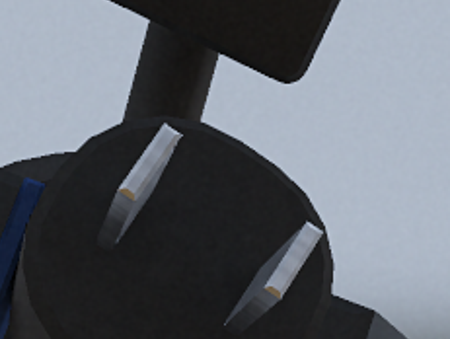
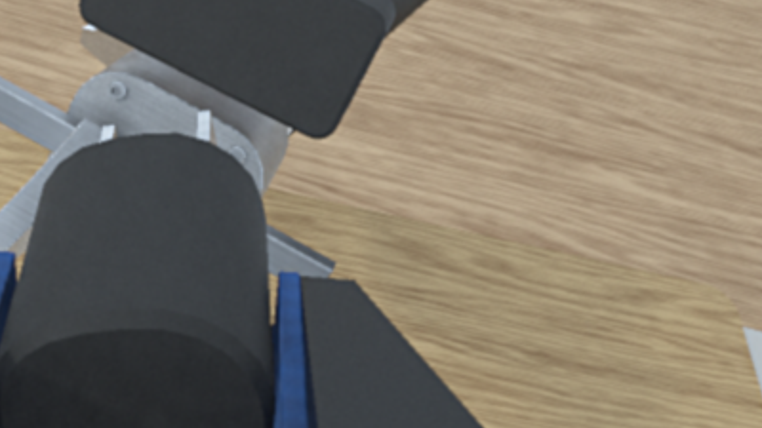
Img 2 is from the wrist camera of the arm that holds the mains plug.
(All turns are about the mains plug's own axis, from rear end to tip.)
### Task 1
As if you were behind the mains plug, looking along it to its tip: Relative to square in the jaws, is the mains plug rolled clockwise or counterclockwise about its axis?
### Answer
counterclockwise
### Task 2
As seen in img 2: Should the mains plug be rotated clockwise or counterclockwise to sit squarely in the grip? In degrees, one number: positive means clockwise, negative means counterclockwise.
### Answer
+13
